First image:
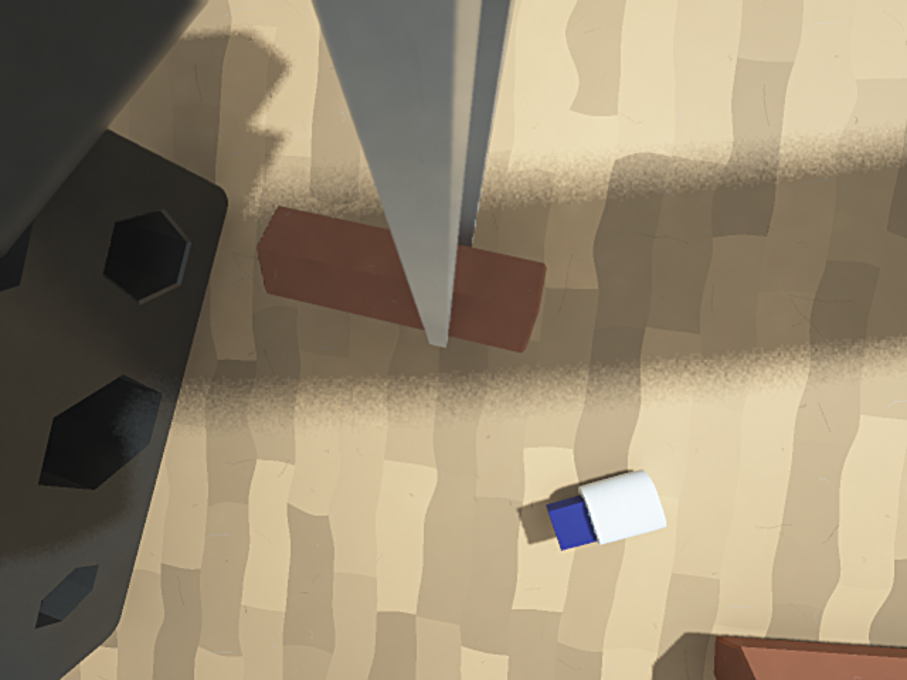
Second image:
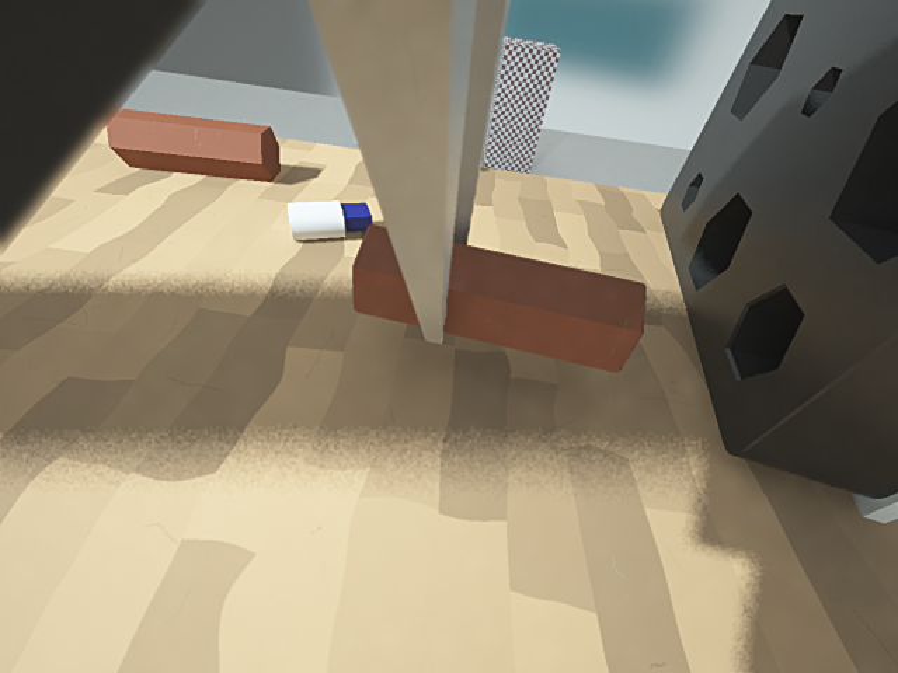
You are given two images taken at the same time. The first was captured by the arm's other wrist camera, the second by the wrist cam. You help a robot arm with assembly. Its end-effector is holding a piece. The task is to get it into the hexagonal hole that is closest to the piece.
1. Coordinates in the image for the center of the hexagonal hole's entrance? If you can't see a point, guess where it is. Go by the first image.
x=151, y=257

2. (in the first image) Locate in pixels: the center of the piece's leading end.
x=283, y=252

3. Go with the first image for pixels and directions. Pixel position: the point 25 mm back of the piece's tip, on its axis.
x=352, y=267

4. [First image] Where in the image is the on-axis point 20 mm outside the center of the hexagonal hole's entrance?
x=203, y=274

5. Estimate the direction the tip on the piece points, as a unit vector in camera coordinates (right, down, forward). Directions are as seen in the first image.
[-0.97, -0.23, 0.07]

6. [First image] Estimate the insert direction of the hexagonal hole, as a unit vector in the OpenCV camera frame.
[-0.95, -0.31, 0.06]

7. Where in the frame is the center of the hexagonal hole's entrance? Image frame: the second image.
x=759, y=334

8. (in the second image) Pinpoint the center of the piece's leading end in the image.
x=624, y=327

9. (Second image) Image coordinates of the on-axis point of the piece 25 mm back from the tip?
x=548, y=310

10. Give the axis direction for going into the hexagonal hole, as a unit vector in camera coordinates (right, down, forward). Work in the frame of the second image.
[0.95, 0.28, -0.14]

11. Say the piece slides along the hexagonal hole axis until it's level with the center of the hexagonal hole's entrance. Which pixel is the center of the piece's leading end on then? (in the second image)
x=773, y=368

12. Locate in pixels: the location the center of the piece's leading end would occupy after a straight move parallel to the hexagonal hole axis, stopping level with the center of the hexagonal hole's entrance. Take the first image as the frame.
x=164, y=213

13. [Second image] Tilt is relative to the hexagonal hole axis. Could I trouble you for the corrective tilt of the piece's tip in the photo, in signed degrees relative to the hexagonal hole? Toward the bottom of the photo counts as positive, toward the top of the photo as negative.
+3°

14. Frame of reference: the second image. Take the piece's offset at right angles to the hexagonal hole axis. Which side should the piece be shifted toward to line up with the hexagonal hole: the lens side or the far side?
the far side

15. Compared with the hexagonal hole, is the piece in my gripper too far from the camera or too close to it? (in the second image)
It's too close to the camera.

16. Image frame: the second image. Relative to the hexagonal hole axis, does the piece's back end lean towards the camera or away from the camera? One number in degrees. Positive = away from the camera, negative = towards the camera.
-4

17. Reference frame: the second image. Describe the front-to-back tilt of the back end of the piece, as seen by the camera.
Leaning toward the camera

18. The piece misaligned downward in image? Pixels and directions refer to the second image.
Yes

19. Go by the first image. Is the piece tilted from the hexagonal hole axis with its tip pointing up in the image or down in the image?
down
